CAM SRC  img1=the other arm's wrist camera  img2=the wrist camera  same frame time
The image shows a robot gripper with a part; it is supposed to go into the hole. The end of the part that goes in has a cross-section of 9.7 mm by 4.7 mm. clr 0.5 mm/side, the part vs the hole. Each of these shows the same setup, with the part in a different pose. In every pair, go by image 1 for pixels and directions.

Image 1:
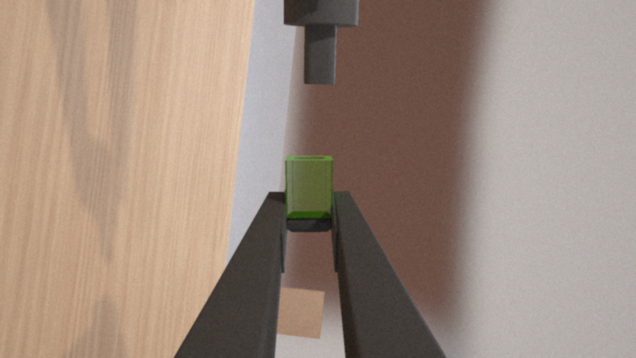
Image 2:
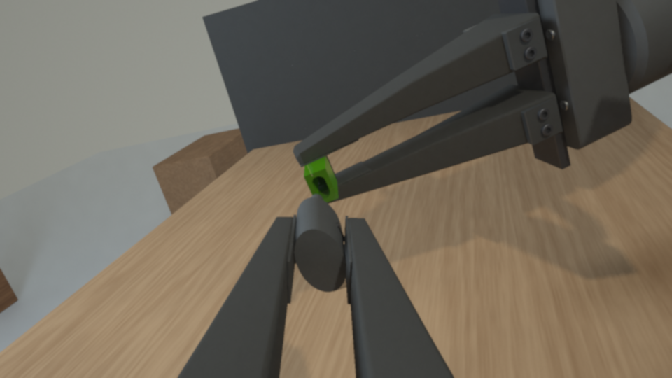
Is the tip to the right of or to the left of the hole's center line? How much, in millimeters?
Right, 3.3 mm
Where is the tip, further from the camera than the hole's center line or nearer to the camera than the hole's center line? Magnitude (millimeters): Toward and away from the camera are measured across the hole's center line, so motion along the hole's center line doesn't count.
Nearer, 0.3 mm
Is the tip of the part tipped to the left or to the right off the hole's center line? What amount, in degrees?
Left, 1 deg
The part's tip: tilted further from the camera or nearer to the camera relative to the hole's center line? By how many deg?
Further, 2 deg
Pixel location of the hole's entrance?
[308, 157]
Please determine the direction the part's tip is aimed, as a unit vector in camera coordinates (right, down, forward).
[-0.02, 0.97, 0.22]
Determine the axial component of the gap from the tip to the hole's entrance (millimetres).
23.3 mm

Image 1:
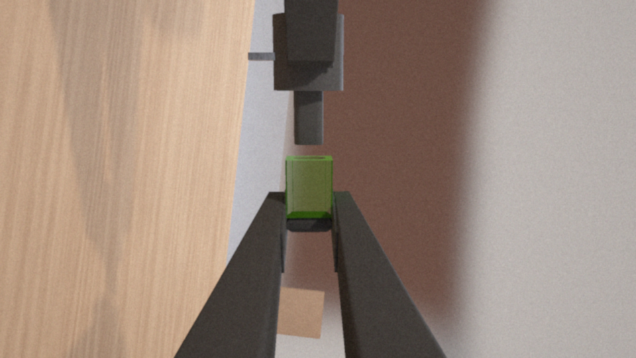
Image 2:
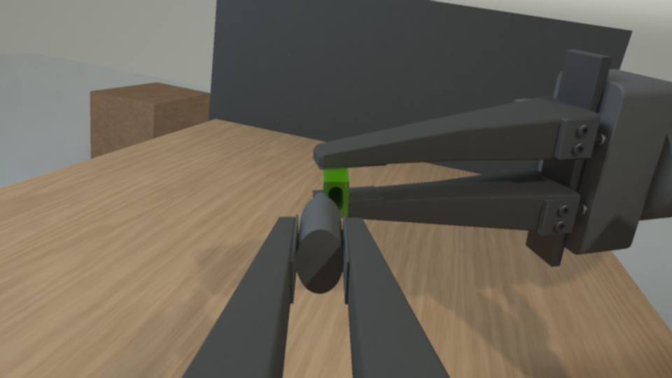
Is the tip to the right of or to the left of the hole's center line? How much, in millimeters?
Left, 0.1 mm
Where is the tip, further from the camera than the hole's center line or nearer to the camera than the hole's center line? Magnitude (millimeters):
Further, 5.6 mm
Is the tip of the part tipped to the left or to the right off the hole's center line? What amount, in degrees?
0 deg
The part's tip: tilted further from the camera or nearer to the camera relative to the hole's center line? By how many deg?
0 deg
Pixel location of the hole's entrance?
[308, 157]
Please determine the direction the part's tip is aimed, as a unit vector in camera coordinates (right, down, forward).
[0.00, 0.98, 0.20]
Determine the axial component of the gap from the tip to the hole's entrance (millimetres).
3.7 mm

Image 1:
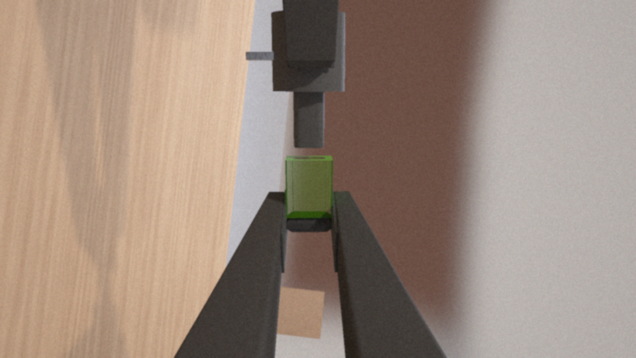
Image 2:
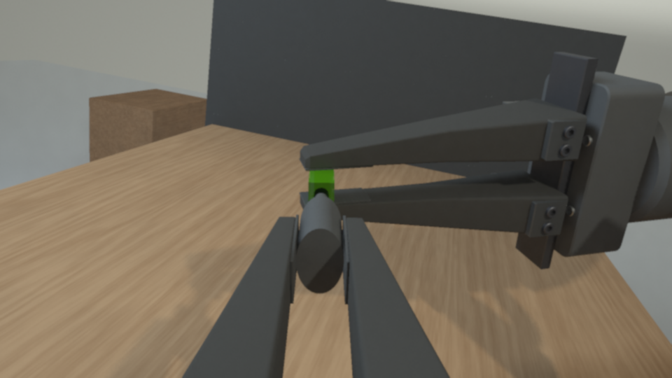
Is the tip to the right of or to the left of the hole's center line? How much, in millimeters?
0.0 mm
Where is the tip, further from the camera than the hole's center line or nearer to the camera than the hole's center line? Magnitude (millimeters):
0.0 mm
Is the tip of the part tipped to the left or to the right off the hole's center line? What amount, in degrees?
0 deg
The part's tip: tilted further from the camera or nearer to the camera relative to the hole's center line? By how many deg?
0 deg
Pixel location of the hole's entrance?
[308, 157]
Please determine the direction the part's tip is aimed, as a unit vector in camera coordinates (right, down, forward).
[0.00, 0.98, 0.20]
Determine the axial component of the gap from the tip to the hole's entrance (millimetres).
3.5 mm
